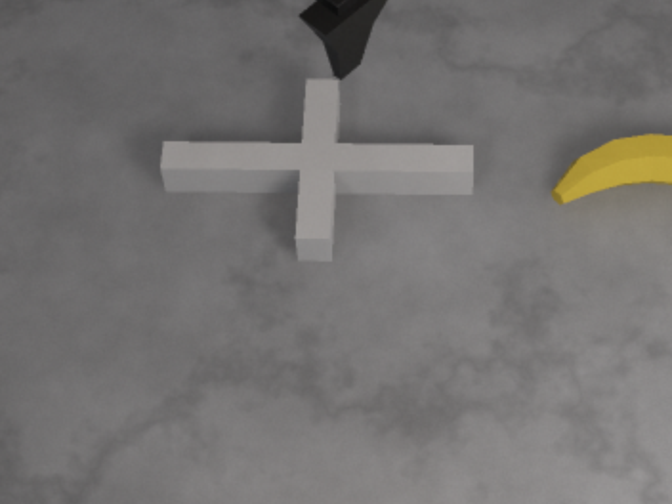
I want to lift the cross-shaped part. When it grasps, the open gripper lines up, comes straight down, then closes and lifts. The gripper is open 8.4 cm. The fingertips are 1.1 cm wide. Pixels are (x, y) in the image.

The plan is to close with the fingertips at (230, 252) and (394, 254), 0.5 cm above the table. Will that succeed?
Yes.
